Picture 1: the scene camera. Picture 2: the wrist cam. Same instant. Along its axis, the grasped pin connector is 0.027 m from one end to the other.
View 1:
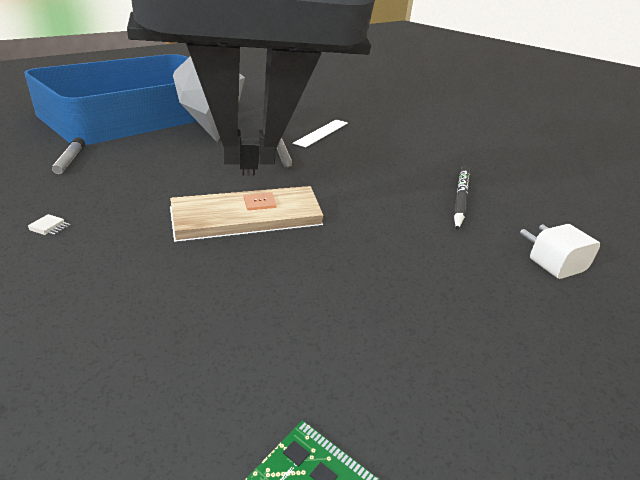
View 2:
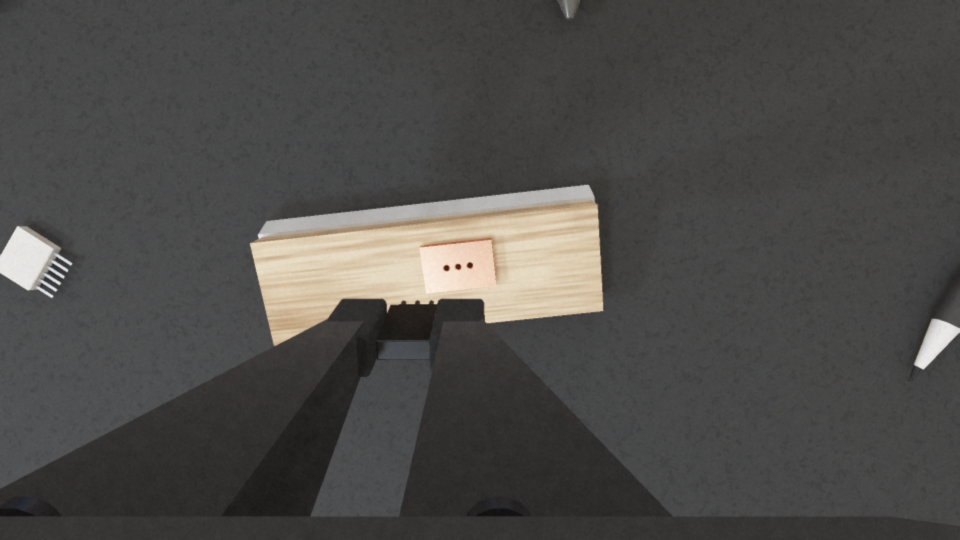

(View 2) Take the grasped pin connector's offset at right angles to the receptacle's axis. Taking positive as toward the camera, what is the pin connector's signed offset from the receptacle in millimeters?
-4.8 mm

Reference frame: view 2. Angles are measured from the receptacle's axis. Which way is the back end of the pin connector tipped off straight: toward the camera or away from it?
The back end is tipped away from the camera.

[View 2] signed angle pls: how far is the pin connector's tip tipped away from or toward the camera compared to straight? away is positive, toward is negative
-2°

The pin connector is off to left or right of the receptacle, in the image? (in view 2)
Left

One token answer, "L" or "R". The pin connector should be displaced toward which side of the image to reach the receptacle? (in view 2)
R

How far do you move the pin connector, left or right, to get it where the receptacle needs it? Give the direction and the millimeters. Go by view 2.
8.3 mm right

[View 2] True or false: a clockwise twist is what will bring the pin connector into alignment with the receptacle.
False

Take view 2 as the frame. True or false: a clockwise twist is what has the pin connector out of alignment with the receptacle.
True
